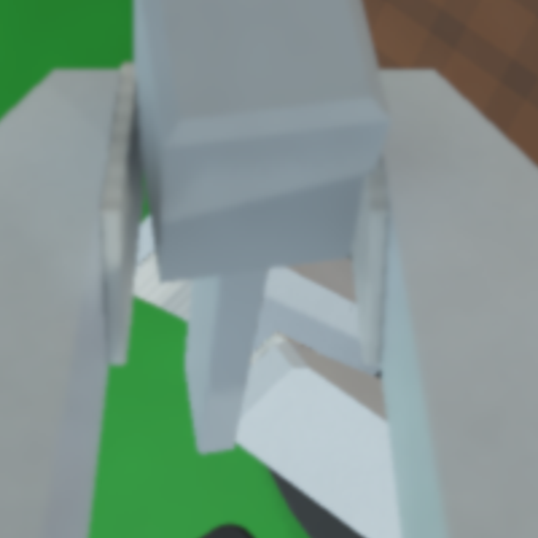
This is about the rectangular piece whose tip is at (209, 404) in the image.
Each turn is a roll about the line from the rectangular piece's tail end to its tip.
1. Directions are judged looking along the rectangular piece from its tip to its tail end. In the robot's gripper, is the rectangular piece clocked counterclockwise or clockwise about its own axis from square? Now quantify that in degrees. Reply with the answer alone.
clockwise, 10°

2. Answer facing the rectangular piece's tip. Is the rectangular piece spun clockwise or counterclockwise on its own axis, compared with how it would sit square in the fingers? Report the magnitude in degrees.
clockwise, 10°

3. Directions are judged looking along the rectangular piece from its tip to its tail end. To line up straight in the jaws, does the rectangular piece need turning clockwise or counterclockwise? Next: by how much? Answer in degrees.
counterclockwise, 10°

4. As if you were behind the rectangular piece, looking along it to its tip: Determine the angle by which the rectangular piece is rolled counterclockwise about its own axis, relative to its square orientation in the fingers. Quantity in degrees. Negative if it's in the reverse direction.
+10
